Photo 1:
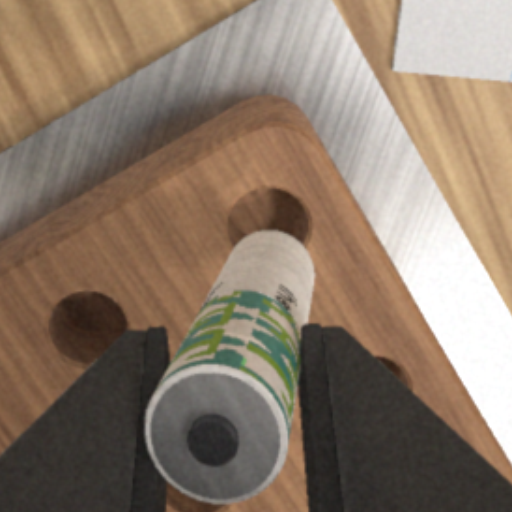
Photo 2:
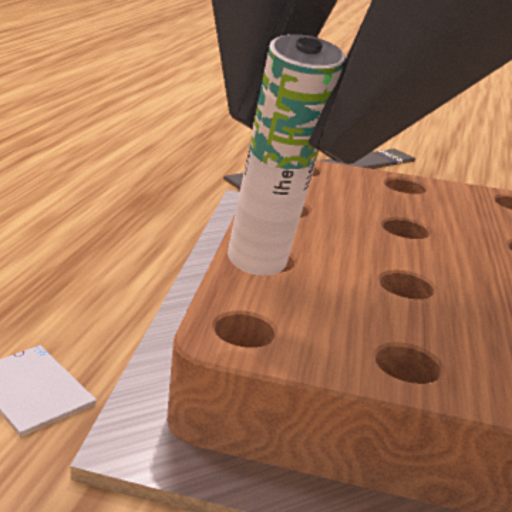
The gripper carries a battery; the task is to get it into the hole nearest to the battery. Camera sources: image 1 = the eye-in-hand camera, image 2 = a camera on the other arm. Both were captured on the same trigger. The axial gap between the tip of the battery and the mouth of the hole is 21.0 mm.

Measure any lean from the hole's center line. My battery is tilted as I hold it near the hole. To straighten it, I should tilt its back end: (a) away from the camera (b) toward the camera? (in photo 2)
a
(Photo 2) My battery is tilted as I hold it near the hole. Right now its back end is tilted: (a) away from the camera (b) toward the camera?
b
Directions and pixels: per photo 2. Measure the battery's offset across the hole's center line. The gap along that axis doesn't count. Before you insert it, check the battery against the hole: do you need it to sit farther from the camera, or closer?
Farther
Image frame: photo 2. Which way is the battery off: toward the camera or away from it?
Toward the camera, 0.7 mm.
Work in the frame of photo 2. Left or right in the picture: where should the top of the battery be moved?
Left
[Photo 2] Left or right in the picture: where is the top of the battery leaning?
Right
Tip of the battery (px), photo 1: [270, 272]
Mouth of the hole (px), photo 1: [268, 227]
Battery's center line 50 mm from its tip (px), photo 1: [214, 436]
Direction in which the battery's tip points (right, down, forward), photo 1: [0.15, -0.09, 0.98]
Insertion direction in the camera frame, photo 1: [-0.02, -0.20, 0.98]
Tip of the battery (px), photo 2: [257, 257]
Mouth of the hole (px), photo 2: [245, 328]
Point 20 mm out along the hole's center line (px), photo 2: [255, 259]
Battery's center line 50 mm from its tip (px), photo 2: [308, 49]
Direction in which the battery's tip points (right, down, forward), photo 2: [-0.09, 0.70, 0.71]
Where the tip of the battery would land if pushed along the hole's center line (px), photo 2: [245, 330]
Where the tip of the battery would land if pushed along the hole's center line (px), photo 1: [264, 225]
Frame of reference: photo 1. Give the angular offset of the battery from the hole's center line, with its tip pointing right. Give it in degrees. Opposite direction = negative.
9
